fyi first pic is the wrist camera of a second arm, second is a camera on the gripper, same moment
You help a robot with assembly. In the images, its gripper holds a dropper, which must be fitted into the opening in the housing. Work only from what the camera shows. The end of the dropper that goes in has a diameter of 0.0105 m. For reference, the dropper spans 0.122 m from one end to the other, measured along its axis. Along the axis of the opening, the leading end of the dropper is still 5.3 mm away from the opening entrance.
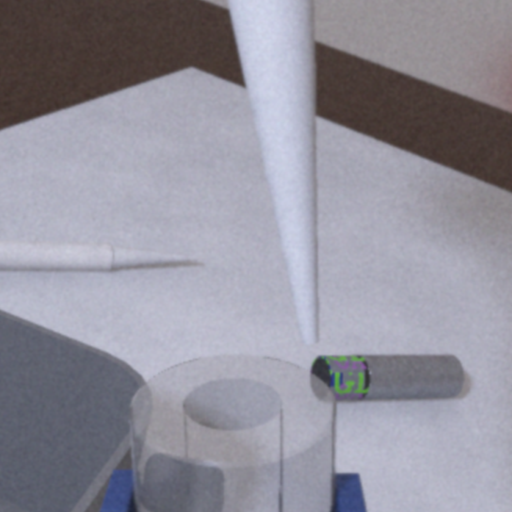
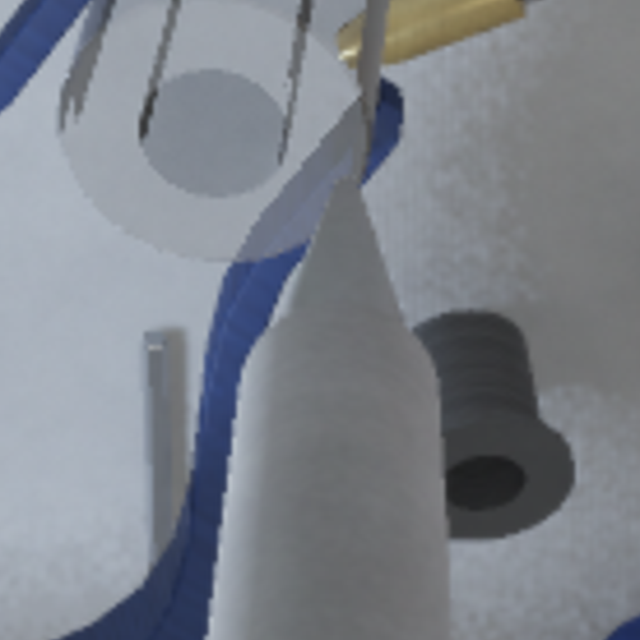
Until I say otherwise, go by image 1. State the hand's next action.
Swing the dropper's rear end 6 deg right and 14 deg to the near side, pivoting on its leading end. Move the dropper 10 mm left and 6 mm to the near side. Then slide it straight in.
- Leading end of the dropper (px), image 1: (310, 342)
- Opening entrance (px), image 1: (232, 403)
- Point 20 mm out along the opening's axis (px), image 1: (228, 251)
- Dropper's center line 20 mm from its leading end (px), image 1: (292, 183)
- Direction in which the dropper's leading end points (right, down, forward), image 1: [0.12, 0.99, 0.10]
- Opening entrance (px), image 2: (213, 134)
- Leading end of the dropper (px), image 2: (346, 188)
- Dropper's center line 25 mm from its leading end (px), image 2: (342, 294)
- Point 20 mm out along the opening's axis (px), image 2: (182, 273)
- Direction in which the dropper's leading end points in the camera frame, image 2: [0.01, -0.24, 0.97]
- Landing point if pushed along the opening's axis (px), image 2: (351, 153)
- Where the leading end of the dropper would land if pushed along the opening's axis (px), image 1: (310, 379)
